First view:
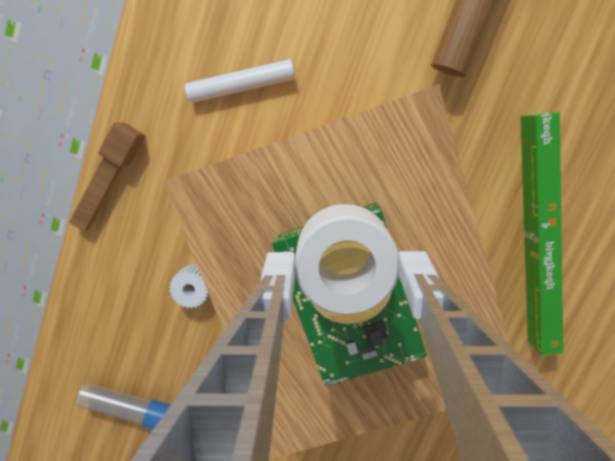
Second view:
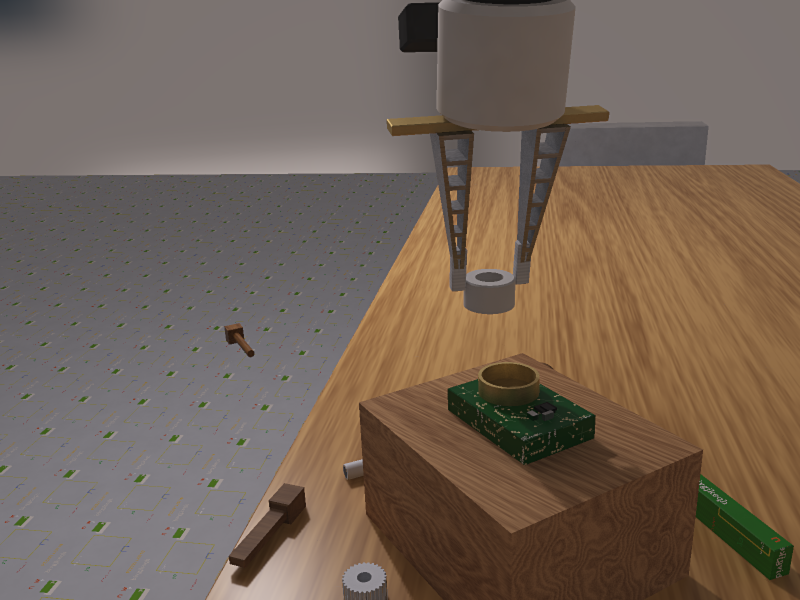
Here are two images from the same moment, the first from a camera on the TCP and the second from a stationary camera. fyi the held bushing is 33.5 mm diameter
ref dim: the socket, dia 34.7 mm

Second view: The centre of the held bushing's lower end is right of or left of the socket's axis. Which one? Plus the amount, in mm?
Left, 13 mm
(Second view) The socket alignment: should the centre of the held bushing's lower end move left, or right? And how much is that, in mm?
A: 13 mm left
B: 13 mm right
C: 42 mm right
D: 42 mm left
B
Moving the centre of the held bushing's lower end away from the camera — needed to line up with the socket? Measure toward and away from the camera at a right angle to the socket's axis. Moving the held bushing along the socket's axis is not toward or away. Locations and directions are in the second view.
No
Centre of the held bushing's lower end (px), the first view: [344, 250]
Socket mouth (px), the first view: [349, 284]
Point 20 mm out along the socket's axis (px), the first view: [352, 300]
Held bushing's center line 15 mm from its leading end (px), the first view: [346, 263]
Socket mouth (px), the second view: [508, 374]
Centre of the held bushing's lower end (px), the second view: [489, 304]
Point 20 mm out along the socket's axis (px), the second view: [509, 346]
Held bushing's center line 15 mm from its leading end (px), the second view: [489, 282]
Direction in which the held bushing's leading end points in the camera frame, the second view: [0.03, 0.93, 0.38]
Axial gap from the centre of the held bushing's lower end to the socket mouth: 39 mm
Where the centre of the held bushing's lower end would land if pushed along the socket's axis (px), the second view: [488, 359]
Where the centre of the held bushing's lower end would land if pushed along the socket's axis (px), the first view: [339, 226]
